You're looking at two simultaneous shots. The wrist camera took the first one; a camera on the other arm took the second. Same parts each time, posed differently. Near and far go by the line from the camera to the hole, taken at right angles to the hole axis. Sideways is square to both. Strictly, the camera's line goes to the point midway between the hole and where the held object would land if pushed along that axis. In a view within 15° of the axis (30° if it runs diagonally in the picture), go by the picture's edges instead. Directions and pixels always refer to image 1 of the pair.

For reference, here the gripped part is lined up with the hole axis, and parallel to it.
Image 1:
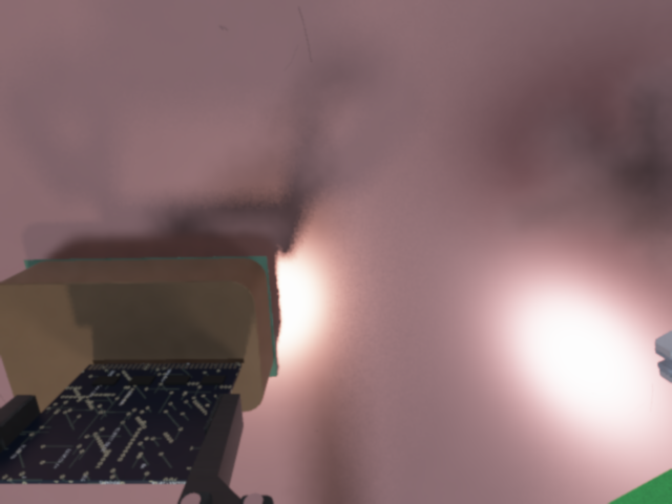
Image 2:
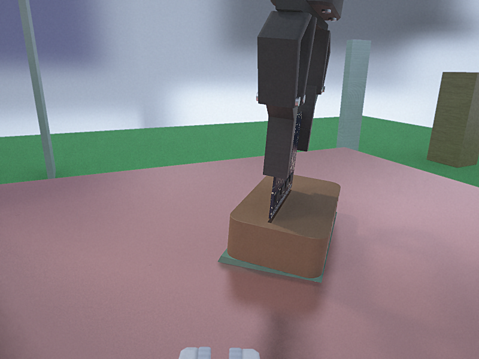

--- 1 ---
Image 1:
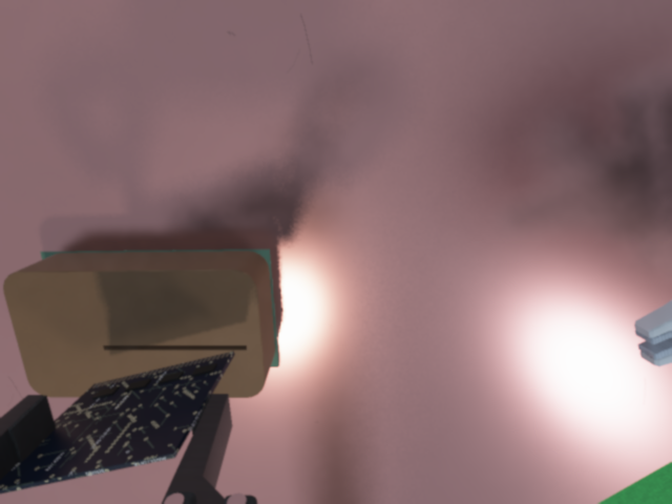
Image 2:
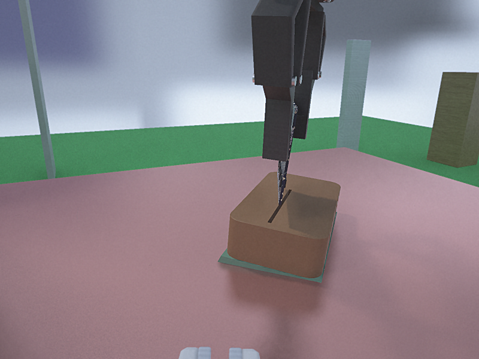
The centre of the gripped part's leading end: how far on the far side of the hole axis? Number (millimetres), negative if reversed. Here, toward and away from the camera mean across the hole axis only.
2.7
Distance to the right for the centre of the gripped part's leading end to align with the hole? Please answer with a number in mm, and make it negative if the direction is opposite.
-1.8
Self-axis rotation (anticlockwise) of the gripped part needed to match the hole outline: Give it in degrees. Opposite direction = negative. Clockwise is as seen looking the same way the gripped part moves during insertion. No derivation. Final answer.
-14
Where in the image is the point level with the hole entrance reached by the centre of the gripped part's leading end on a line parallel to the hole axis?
[174, 354]

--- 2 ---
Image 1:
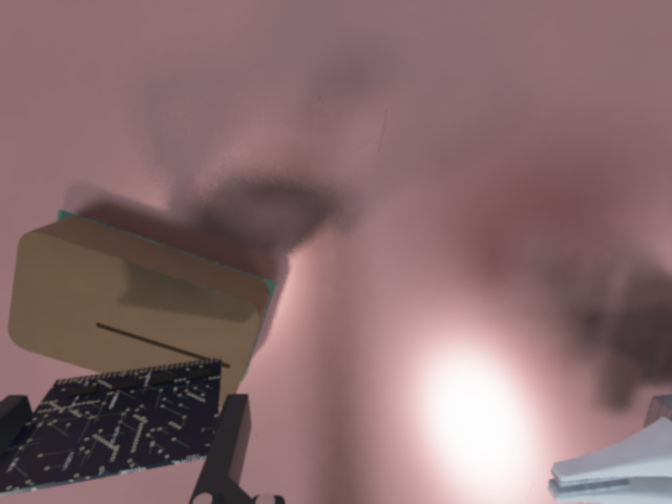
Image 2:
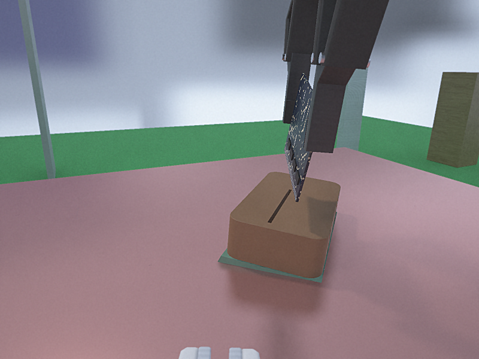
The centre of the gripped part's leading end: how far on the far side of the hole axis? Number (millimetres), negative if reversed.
-3.2
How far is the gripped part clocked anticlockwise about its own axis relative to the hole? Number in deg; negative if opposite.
21
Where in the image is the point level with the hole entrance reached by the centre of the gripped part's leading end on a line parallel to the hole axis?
[165, 340]

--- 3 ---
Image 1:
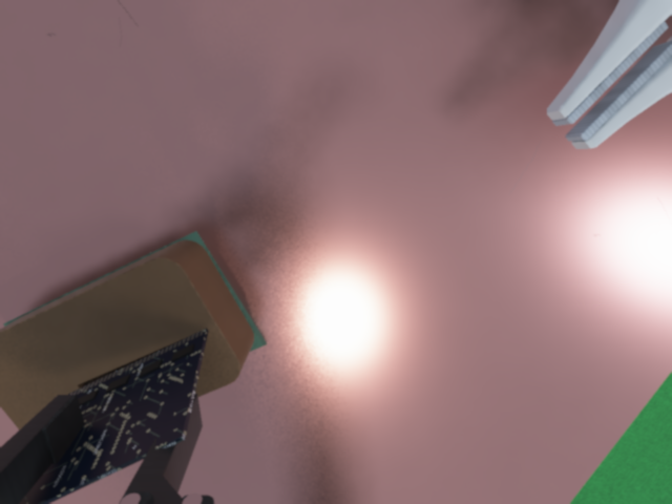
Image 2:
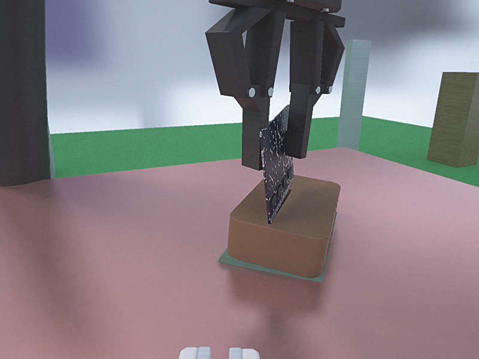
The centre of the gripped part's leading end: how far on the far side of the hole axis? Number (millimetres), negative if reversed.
-3.3
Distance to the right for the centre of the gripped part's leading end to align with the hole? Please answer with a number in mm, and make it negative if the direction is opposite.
-0.1
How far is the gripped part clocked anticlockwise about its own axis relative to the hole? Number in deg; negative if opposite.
-1
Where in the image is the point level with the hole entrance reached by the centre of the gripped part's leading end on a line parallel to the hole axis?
[144, 356]

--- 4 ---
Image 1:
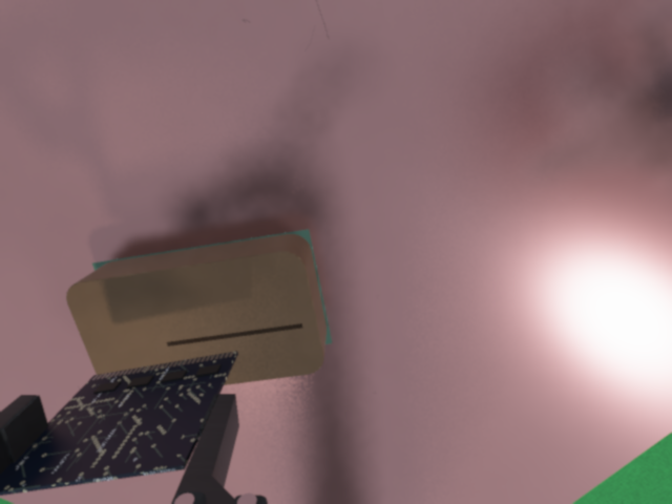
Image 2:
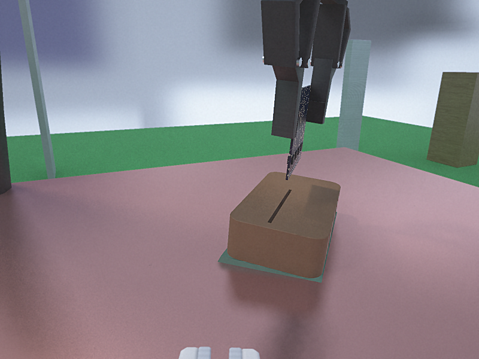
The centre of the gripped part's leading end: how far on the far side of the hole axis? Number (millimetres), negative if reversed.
14.8
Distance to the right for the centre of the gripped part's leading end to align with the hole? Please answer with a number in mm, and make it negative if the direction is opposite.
18.7
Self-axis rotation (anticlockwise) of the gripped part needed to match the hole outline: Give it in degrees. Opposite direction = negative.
-3
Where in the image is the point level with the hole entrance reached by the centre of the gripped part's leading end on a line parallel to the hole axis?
[183, 339]

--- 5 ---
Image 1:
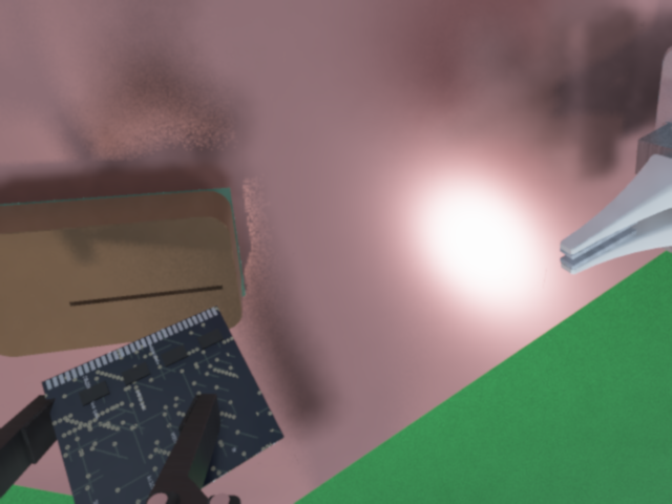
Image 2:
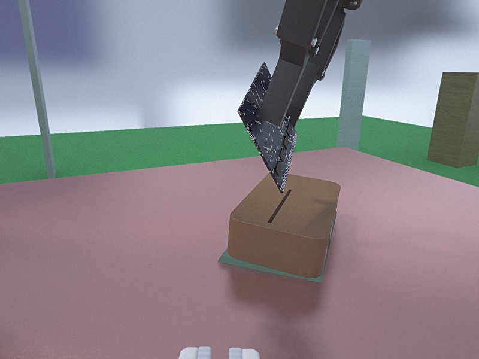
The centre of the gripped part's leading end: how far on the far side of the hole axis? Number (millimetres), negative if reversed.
-3.1
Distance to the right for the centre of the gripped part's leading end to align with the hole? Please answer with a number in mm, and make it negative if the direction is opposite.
-0.6
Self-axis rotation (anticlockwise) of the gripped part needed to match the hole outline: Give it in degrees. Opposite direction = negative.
0
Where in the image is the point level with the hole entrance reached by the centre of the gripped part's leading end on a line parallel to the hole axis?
[151, 290]
